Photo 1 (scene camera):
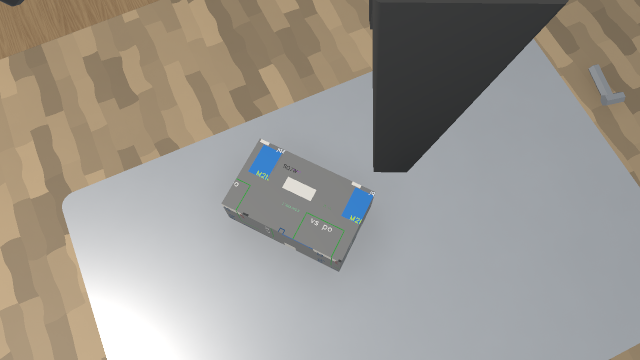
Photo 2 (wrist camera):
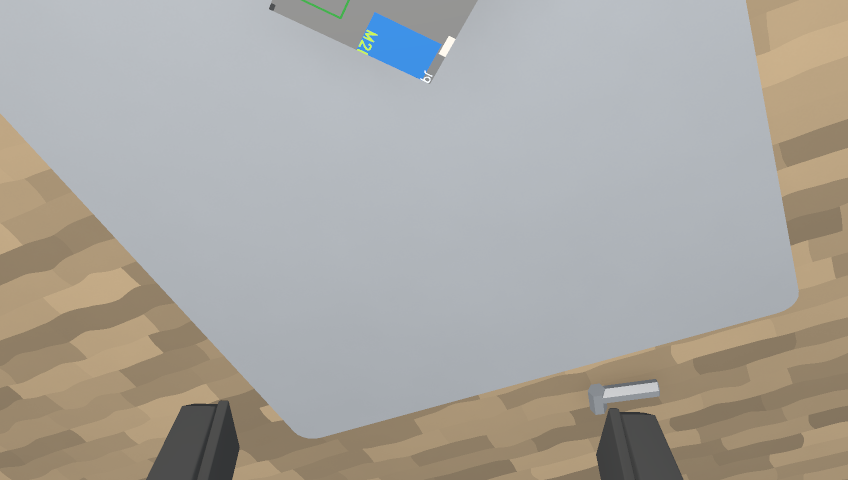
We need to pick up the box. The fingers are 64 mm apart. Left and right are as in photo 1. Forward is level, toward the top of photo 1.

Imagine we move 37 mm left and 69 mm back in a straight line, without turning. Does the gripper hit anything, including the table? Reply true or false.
false
